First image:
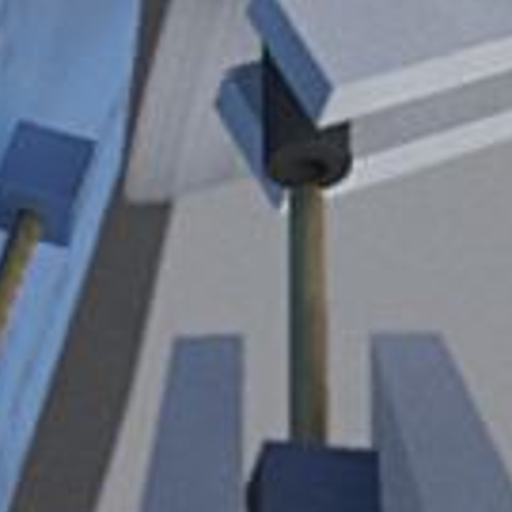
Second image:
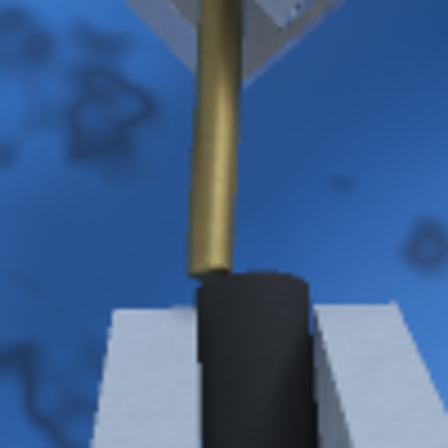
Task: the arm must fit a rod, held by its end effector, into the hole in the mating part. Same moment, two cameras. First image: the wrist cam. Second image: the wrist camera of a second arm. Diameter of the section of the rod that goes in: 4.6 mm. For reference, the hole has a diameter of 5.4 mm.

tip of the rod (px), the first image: [306, 193]
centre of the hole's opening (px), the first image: [307, 169]
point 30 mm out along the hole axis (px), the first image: [313, 387]
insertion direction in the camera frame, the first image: [-0.03, -0.82, 0.56]
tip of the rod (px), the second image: [208, 277]
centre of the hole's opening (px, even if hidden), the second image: [251, 285]
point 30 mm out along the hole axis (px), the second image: [235, 1]
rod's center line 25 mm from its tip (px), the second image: [220, 41]
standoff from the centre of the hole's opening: 1 mm
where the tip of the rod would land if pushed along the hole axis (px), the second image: [209, 285]
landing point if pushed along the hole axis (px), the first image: [306, 188]

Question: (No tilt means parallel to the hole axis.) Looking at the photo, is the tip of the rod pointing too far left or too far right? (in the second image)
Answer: It's pointing too far left.

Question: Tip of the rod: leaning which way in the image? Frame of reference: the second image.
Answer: Left

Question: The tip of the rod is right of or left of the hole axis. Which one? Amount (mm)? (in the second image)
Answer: left, 4 mm

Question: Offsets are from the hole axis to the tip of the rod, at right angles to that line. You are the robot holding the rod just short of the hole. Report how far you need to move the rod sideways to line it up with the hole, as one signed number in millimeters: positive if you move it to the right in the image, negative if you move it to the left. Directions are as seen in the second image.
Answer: +4 mm

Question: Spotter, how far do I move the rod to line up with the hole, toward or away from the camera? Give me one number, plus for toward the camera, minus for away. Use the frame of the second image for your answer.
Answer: -1 mm
